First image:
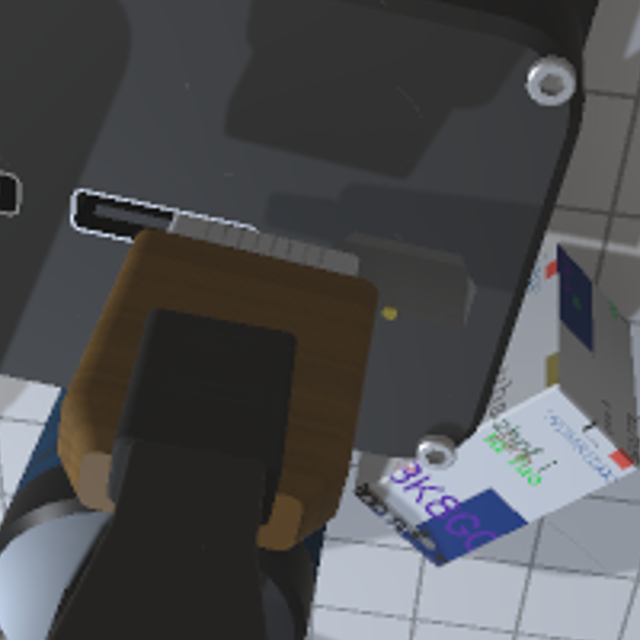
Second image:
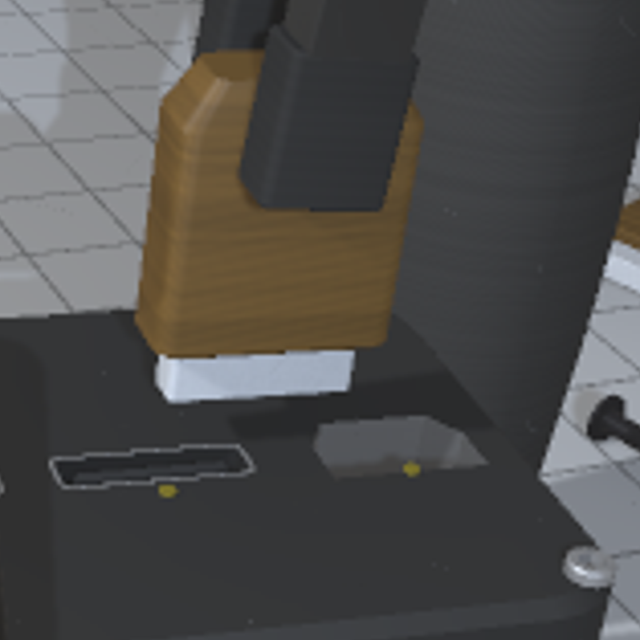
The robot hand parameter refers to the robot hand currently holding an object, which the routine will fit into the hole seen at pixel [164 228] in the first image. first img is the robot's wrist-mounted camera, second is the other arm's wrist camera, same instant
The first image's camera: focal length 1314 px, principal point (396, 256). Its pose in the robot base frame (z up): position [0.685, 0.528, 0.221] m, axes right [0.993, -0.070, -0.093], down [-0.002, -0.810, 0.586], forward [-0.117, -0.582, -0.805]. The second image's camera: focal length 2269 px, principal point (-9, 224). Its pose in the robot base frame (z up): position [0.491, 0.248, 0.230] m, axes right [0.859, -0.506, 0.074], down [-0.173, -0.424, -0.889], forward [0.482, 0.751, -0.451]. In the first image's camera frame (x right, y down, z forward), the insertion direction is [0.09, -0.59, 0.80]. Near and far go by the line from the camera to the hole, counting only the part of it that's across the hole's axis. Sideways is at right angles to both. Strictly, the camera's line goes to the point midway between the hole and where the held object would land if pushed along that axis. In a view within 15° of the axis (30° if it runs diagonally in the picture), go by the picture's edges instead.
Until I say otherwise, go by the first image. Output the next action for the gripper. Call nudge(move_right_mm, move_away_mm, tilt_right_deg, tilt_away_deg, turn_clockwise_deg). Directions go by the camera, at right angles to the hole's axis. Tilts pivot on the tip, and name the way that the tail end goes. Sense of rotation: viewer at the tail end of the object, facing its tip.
nudge(-13.0, 7.3, 0, 0, -1)
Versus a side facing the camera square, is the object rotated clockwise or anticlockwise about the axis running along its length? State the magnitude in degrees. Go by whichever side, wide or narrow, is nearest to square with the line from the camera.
4° anticlockwise
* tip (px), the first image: (264, 250)
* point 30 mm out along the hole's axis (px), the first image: (102, 378)
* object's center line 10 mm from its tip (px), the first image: (250, 299)
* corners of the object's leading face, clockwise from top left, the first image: (174, 210), (360, 255), (351, 290), (169, 246)
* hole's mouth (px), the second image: (152, 465)
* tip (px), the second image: (252, 385)
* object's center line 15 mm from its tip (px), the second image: (268, 278)
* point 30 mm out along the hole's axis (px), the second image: (180, 246)
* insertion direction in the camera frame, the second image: [-0.07, 0.89, 0.45]
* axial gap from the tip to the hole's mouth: 7 mm
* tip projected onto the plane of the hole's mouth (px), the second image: (245, 433)
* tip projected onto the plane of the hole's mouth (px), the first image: (274, 219)
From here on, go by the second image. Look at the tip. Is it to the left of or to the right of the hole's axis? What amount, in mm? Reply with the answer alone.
11 mm right
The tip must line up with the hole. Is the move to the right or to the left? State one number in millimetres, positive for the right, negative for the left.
-11
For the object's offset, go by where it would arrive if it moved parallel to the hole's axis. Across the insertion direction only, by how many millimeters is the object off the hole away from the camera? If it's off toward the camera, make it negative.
+10 mm
